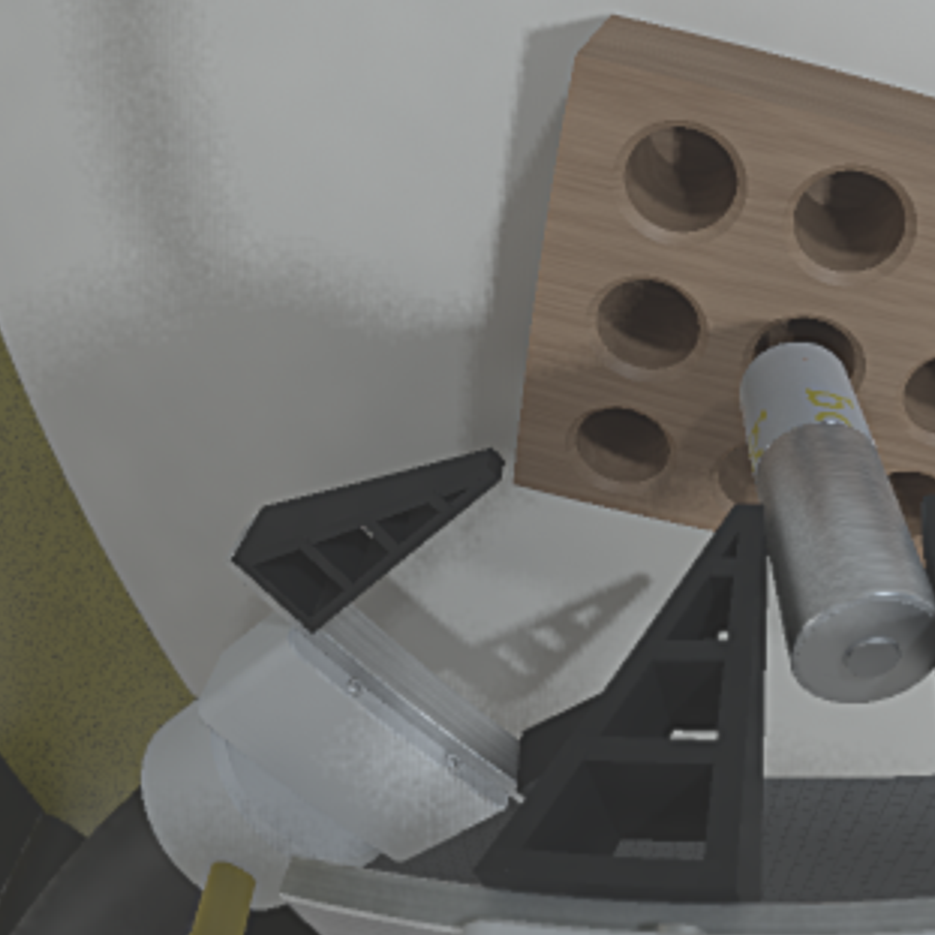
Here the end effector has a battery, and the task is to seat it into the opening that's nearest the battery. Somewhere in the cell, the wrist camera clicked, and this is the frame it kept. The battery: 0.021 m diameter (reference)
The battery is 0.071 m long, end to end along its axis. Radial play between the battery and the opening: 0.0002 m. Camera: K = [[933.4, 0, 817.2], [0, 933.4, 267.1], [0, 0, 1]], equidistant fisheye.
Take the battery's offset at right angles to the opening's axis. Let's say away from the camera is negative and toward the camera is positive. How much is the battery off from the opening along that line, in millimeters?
+2.9 mm
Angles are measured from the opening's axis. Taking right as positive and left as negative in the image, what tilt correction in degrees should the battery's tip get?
8.7°
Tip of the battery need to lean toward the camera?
Yes
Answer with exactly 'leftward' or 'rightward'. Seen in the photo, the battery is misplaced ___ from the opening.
leftward
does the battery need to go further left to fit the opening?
no
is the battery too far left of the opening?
yes
